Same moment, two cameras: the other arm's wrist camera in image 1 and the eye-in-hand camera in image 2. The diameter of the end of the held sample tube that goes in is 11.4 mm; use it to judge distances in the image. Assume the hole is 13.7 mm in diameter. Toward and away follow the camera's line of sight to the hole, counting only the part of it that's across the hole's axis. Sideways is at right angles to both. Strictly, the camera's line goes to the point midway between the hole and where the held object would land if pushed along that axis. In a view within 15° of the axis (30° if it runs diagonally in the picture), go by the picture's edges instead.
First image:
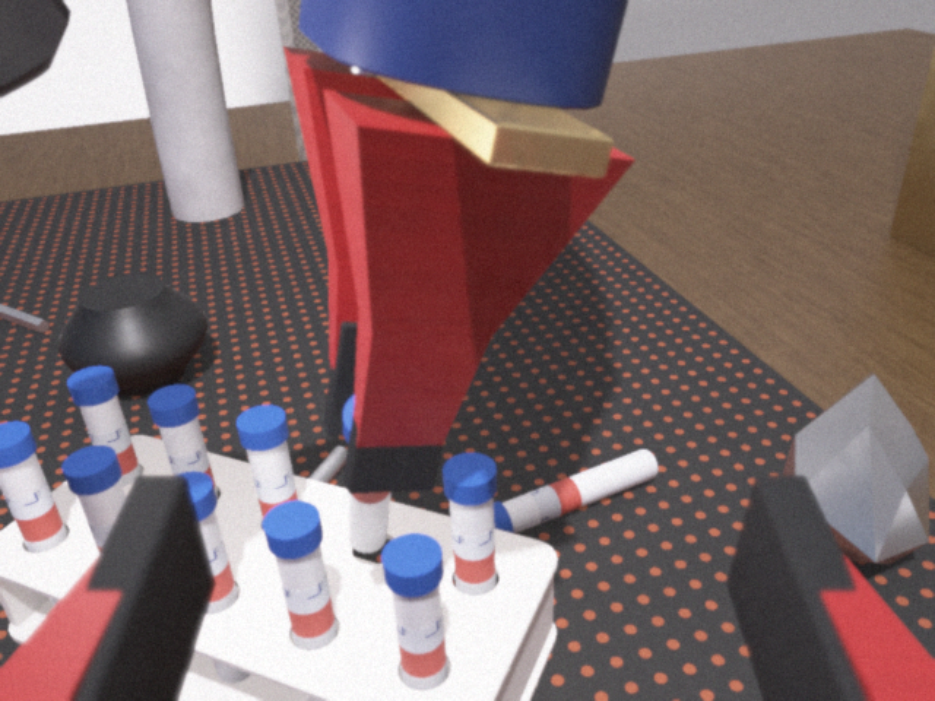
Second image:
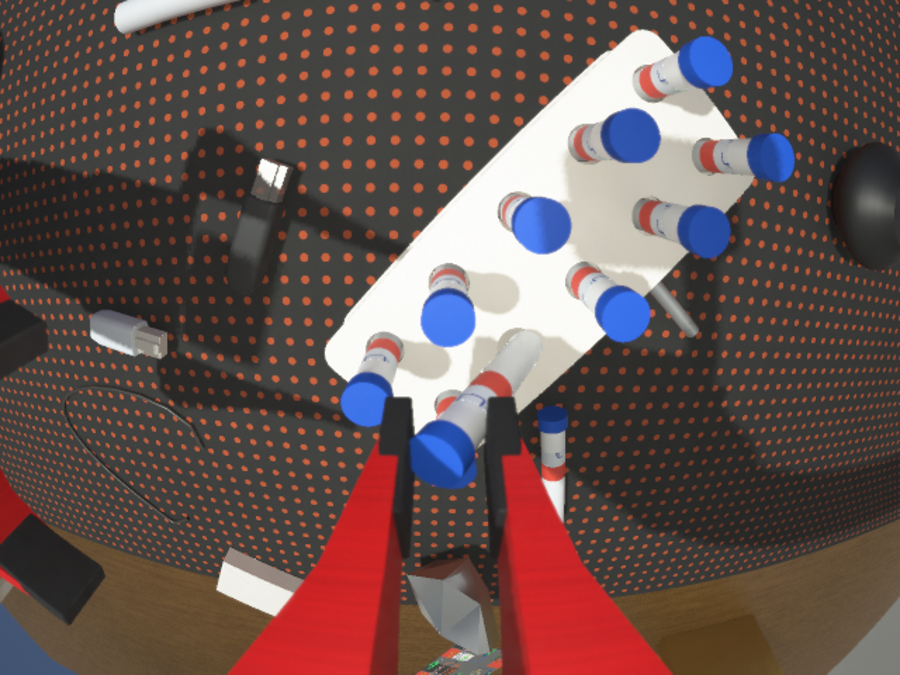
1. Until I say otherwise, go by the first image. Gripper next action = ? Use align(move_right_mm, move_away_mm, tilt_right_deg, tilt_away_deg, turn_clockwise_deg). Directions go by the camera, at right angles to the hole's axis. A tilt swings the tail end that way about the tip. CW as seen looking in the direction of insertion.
align(1.6, -3.1, -5, 25, 0)
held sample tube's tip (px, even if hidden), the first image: [367, 535]
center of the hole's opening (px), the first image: [374, 548]
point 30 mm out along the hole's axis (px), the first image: [363, 467]
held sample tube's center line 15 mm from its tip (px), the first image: [368, 514]
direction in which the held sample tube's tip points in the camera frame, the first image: [-0.12, 0.57, 0.81]
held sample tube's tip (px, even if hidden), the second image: [527, 345]
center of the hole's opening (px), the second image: [516, 346]
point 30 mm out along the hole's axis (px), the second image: [531, 385]
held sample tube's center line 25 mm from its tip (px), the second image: [503, 375]
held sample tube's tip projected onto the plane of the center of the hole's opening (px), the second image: [526, 343]
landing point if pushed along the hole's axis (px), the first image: [368, 541]
